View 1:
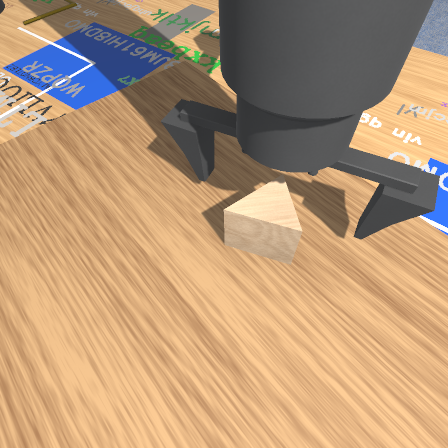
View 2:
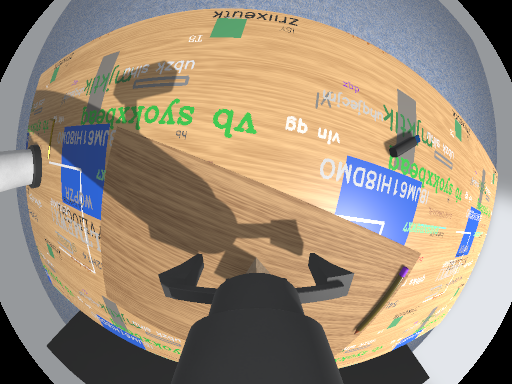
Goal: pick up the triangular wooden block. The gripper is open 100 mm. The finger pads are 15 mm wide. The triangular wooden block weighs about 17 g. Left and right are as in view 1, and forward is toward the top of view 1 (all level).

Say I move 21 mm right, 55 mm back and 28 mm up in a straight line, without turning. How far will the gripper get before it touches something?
About 49 mm
